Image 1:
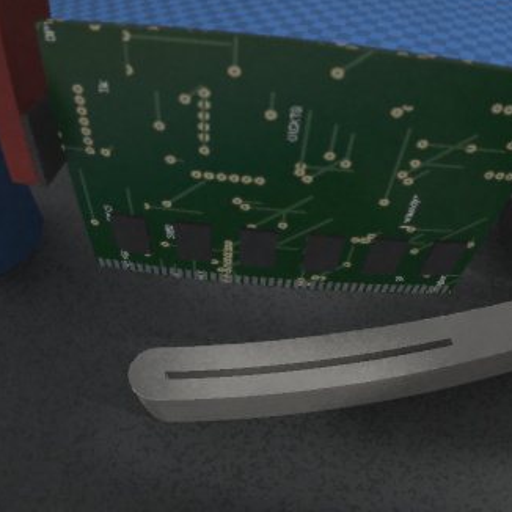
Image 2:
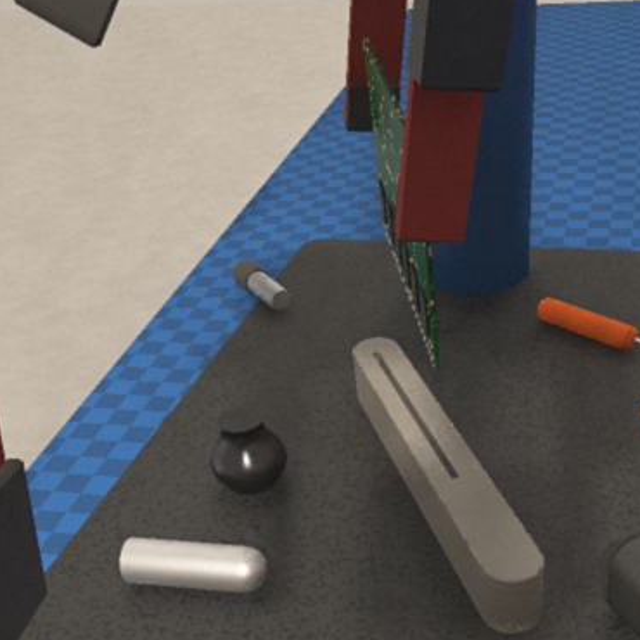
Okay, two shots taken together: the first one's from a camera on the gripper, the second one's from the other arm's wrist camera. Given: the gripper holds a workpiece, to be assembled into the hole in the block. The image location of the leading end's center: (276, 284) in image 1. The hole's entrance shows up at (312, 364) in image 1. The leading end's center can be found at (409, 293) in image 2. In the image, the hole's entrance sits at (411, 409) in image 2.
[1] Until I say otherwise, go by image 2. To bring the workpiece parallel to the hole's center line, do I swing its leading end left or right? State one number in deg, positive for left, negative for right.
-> 2

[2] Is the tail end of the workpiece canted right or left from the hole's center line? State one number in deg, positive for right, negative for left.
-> -2

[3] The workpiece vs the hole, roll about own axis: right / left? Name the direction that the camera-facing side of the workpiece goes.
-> left

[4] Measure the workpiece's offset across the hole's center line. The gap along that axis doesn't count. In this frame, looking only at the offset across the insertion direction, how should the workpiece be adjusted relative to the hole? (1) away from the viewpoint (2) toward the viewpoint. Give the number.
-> 2

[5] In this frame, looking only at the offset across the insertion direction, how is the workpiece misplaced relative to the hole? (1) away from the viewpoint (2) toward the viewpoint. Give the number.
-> 1

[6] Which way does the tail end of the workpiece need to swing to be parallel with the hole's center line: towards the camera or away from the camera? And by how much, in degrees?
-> away, 7°

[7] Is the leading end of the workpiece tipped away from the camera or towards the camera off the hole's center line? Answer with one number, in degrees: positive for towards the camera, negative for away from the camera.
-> -7
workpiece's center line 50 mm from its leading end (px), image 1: (301, 129)
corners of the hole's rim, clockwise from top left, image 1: (168, 371), (447, 338), (449, 345), (168, 379)
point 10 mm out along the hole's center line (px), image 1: (313, 350)
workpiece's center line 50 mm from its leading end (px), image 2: (395, 150)
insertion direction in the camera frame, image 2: [0.08, 0.75, 0.66]
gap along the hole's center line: 39.8 mm
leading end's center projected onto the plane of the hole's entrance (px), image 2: (415, 394)
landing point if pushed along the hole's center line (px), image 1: (281, 355)
